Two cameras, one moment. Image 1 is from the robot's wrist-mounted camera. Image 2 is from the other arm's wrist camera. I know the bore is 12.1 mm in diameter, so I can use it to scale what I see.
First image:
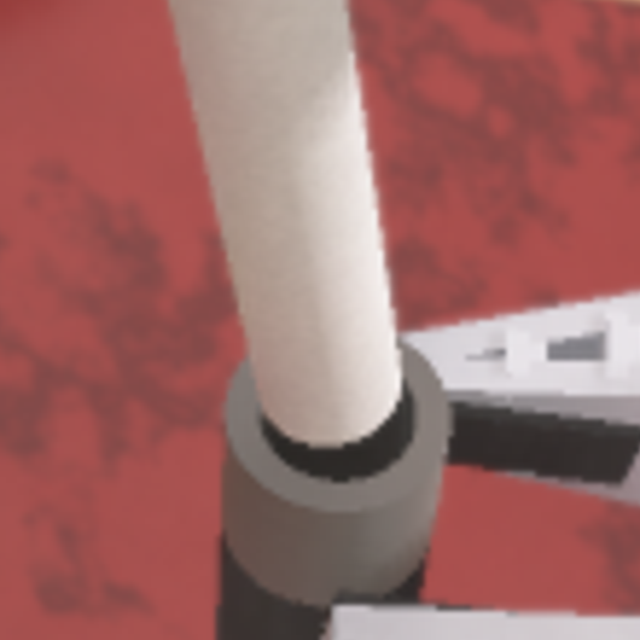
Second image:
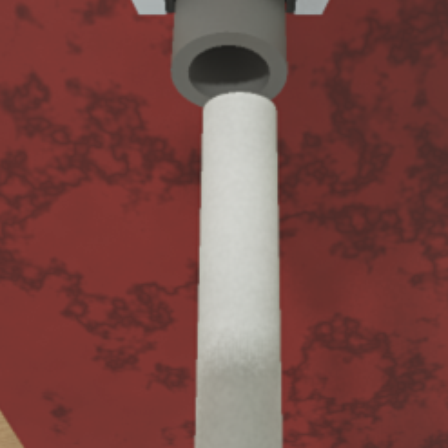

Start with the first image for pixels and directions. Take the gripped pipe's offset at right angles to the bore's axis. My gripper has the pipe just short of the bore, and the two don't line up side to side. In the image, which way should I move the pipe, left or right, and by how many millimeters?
Right, 0.8 mm
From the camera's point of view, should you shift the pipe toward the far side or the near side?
The far side
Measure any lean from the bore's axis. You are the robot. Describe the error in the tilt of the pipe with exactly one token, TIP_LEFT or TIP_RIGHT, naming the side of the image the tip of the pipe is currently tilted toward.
TIP_RIGHT
